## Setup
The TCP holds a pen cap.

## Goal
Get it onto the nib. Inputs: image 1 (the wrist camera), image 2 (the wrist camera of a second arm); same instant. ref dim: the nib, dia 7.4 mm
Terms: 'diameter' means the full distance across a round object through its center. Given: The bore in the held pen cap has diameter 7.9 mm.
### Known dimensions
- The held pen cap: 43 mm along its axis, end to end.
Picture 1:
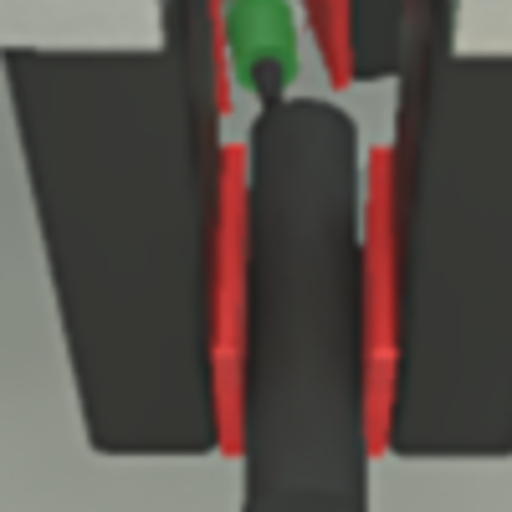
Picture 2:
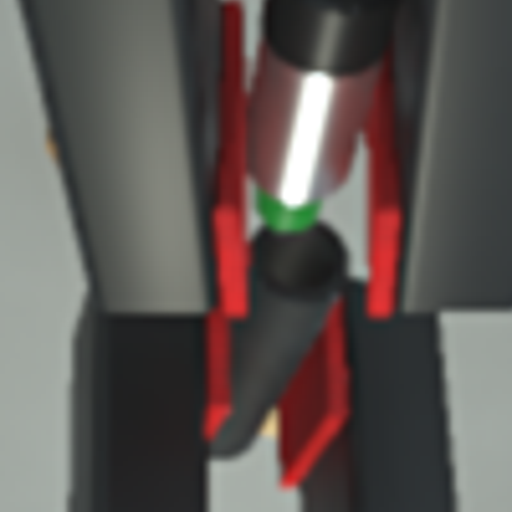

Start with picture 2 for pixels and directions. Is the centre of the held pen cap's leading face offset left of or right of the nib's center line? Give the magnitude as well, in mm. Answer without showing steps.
right, 2.6 mm

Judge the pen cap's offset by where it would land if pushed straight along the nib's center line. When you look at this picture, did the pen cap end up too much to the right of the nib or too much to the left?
right

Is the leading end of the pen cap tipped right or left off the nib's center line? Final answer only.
right

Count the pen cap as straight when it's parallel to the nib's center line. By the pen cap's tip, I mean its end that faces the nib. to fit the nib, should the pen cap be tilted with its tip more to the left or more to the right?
left

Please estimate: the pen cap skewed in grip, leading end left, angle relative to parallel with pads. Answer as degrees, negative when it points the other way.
1
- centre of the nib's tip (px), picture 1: (272, 104)
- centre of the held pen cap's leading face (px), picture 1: (303, 133)
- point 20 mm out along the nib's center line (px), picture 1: (295, 258)
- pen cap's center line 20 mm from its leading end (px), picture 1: (304, 298)
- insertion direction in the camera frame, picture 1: [-0.12, -0.84, 0.53]
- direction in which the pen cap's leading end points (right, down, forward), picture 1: [-0.01, -0.87, 0.49]
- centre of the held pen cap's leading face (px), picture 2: (301, 256)
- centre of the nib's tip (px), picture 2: (280, 229)
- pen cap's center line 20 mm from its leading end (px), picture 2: (258, 341)
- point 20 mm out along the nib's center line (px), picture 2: (259, 326)
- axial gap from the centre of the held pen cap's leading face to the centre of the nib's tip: 4.6 mm
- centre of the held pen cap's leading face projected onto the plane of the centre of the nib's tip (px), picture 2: (307, 232)
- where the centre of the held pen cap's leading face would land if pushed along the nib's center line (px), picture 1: (298, 100)

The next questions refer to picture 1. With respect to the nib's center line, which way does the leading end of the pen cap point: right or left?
right

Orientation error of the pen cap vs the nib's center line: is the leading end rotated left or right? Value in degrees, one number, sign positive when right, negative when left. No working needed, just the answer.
7
